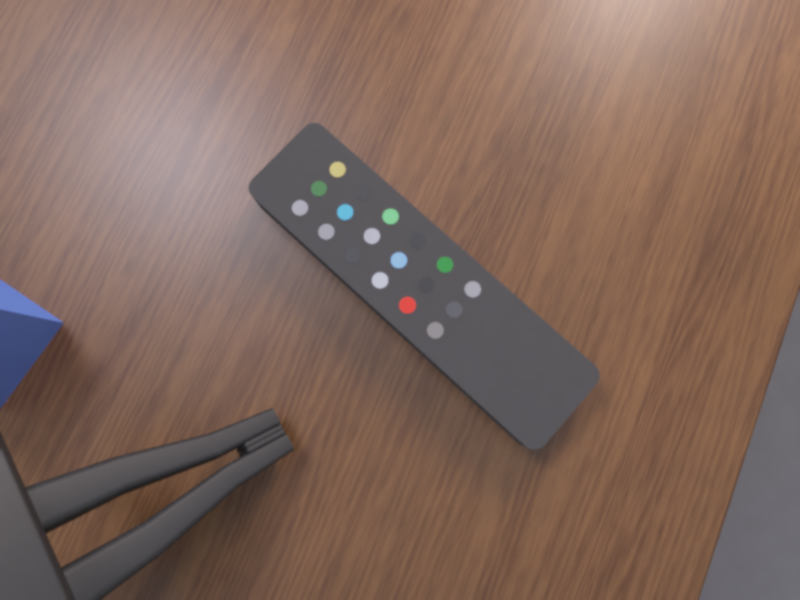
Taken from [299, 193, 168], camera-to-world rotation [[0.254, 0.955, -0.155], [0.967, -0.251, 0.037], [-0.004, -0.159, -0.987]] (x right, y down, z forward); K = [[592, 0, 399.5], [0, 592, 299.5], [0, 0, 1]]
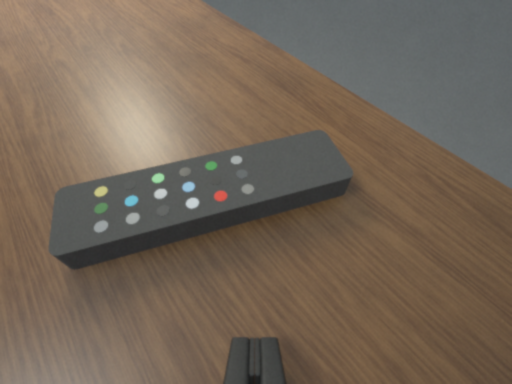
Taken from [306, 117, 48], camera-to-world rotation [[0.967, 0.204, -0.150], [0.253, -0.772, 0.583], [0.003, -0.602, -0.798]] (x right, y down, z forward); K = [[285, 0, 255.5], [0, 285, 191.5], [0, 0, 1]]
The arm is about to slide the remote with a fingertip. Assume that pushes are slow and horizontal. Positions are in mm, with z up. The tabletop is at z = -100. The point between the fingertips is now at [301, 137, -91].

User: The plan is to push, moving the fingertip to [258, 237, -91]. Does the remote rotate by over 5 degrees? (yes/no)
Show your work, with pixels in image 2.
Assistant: The push goes from [254, 347] to [231, 164].
In image 2, it goes mostly up.
The center of mass is at [211, 191].
The push's line passes right of the center of mass.
Pushing up, right of the center of mass, turns it counterclockwise.
Answer: yes
